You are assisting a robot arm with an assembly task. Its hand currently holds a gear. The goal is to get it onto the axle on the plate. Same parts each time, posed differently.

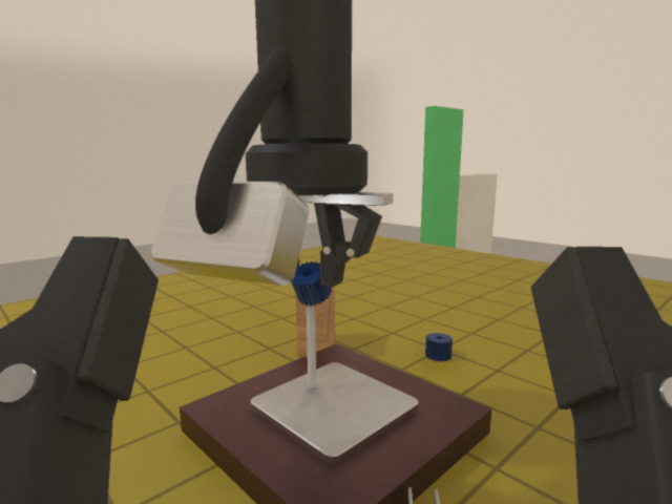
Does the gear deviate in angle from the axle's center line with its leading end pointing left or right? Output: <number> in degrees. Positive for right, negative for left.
+14
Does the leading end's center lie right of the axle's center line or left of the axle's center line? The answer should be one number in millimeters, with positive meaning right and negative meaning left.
+2.9
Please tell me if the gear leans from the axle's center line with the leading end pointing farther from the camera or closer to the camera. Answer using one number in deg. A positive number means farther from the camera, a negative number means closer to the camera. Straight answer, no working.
+26
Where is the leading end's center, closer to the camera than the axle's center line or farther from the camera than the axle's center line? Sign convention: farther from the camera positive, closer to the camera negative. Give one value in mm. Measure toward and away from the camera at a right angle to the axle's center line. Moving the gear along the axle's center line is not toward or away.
+2.2
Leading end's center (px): [314, 293]
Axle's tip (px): [310, 307]

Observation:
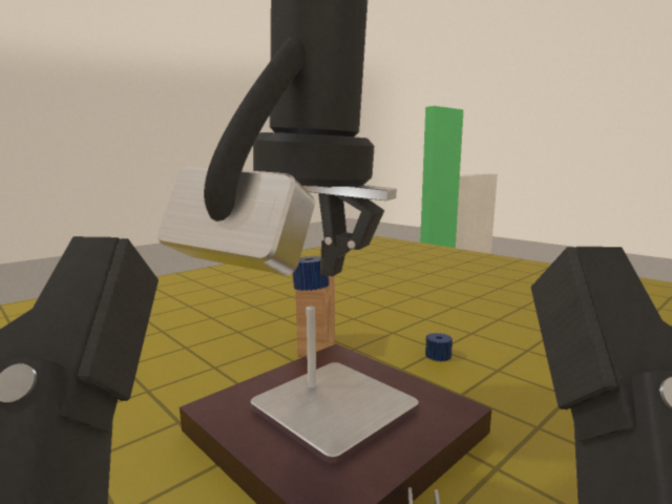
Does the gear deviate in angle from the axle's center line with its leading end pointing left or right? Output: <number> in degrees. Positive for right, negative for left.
+4
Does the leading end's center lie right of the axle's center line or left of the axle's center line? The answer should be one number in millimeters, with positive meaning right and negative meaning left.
+1.0
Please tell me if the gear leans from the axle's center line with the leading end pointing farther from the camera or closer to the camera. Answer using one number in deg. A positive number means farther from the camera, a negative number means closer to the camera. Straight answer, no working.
-3
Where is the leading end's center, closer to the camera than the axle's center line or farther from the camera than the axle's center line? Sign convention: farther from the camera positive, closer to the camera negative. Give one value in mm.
+3.2
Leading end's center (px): [311, 286]
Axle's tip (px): [310, 307]

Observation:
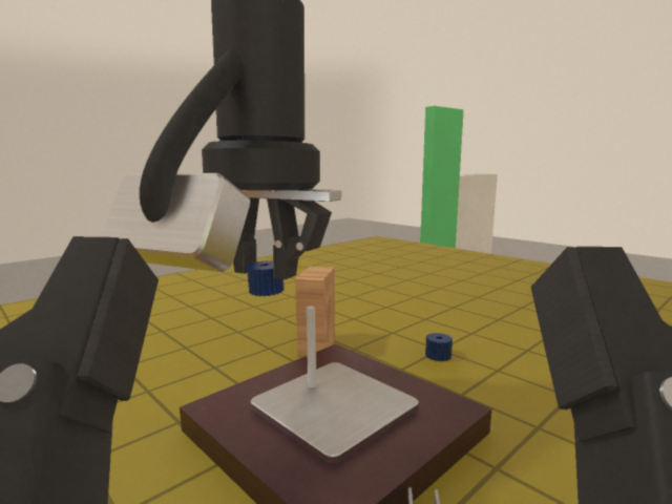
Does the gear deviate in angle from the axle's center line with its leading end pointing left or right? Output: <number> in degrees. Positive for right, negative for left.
+2
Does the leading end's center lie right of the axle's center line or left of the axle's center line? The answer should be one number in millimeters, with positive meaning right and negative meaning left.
-28.1
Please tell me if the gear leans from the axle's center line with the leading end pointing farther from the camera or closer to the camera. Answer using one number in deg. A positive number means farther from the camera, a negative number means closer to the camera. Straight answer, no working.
+2
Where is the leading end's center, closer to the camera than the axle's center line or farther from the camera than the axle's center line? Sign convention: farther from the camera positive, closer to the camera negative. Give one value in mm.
+11.8
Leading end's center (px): [266, 290]
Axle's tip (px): [310, 307]

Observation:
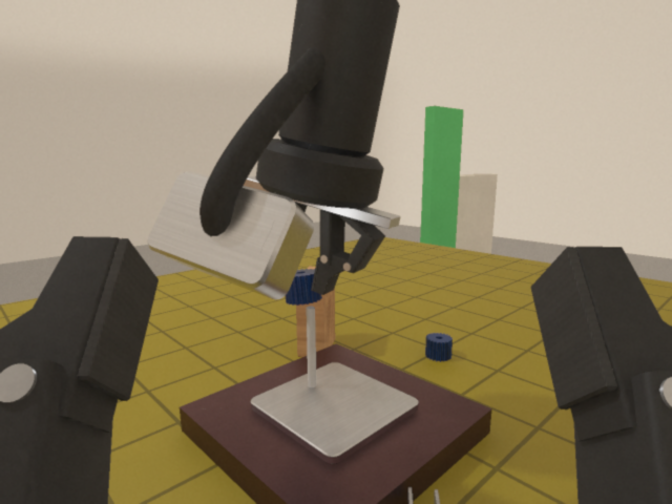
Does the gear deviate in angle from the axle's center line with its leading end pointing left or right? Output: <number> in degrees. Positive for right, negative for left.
+5
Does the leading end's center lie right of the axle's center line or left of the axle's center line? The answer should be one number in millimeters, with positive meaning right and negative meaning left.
-4.0
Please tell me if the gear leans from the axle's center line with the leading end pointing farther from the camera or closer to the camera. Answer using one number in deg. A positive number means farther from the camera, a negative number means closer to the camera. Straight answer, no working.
-3
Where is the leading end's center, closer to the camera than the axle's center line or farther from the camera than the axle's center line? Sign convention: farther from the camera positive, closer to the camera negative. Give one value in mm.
-4.7
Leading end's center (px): [304, 300]
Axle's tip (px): [310, 307]

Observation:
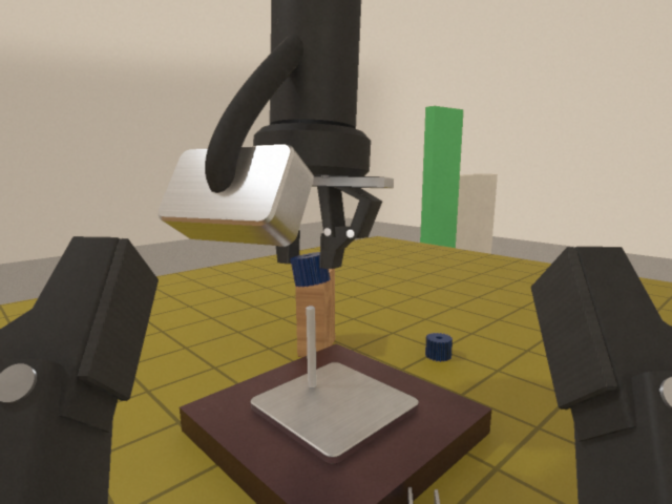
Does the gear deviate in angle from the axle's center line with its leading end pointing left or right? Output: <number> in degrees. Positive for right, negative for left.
+9
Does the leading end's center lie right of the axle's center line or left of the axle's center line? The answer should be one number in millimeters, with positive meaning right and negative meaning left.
+1.9
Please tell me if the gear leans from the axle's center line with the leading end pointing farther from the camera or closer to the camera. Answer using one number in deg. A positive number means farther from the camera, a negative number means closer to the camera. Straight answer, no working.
-5
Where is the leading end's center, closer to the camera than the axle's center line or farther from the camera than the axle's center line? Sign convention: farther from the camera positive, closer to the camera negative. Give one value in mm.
+2.7
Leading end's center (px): [312, 282]
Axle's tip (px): [310, 307]

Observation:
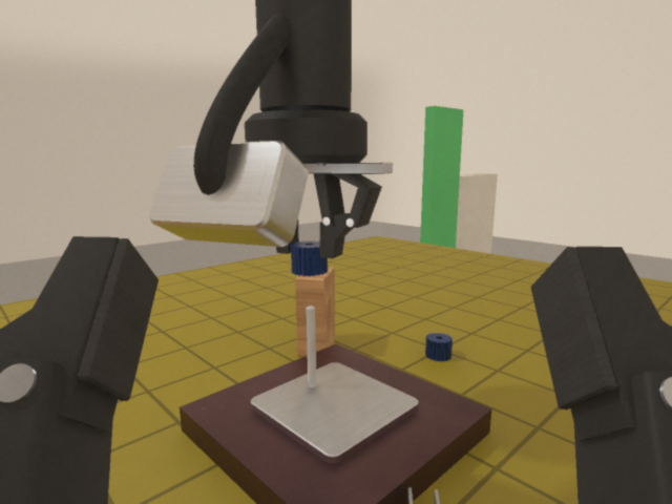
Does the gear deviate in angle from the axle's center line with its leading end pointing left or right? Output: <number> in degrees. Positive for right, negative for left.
0
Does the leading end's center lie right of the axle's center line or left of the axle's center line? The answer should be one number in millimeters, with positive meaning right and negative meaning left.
0.0
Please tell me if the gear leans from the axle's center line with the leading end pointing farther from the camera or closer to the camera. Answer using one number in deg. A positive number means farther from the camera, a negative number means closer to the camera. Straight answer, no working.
0
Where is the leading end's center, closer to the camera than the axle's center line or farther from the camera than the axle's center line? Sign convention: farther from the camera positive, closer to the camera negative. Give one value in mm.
0.0
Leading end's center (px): [309, 271]
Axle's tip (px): [310, 307]

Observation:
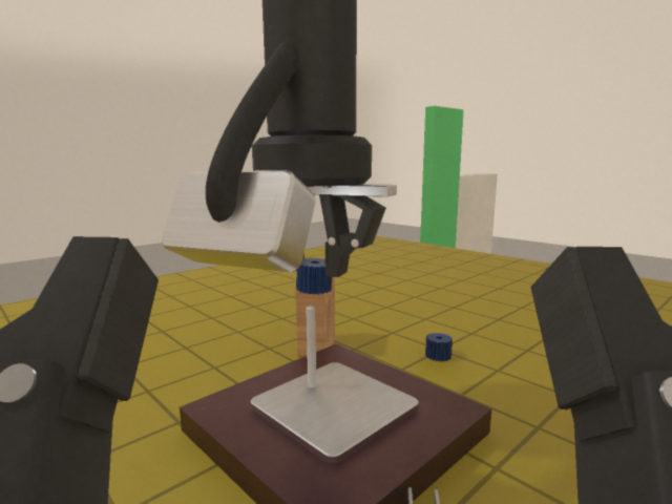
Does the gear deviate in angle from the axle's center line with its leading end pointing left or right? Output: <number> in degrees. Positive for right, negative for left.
-3
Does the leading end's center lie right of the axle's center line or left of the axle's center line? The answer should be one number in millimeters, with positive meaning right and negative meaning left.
+2.4
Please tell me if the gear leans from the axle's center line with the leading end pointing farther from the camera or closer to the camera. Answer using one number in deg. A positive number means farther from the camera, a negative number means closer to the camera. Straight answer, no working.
+2
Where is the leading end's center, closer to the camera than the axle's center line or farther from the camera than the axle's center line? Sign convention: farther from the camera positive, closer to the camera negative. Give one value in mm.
+3.6
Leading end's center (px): [313, 288]
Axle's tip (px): [310, 307]

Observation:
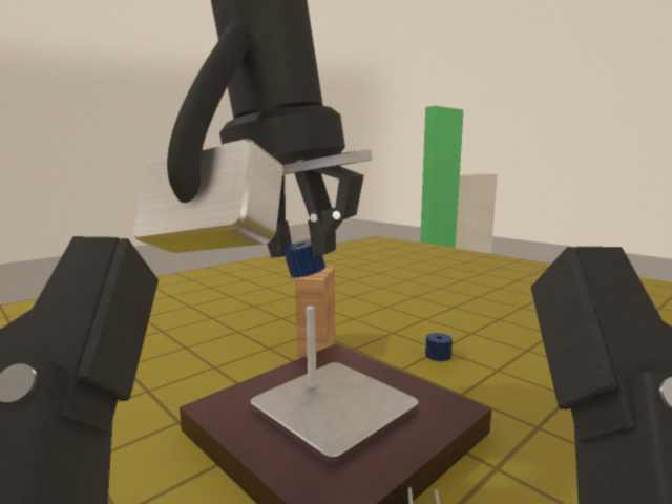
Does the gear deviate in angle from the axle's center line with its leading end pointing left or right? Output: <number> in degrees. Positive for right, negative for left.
+14
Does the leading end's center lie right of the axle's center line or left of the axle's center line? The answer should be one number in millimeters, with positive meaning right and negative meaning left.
-0.9
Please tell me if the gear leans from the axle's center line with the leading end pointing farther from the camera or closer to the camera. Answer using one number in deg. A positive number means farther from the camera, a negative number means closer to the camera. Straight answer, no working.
+2
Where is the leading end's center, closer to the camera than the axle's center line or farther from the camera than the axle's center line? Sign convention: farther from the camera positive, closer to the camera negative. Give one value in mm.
-0.8
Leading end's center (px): [308, 271]
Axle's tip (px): [310, 307]
